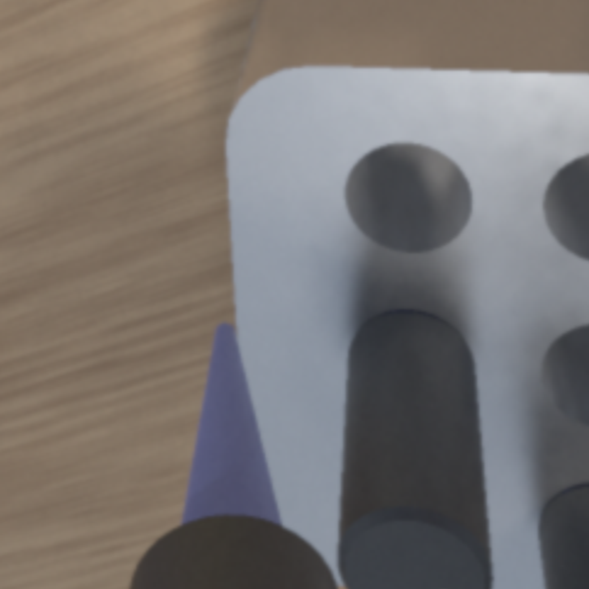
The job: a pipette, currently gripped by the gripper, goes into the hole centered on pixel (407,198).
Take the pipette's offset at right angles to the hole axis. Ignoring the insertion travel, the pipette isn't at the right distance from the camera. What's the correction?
Move it farther from the camera.
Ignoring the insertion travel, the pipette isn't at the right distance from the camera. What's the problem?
It's too close to the camera.
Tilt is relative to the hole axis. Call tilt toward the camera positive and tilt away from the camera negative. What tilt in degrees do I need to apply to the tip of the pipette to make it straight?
+4°
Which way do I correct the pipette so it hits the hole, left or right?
right
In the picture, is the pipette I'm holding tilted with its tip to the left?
Yes
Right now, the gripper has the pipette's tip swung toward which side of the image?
Left
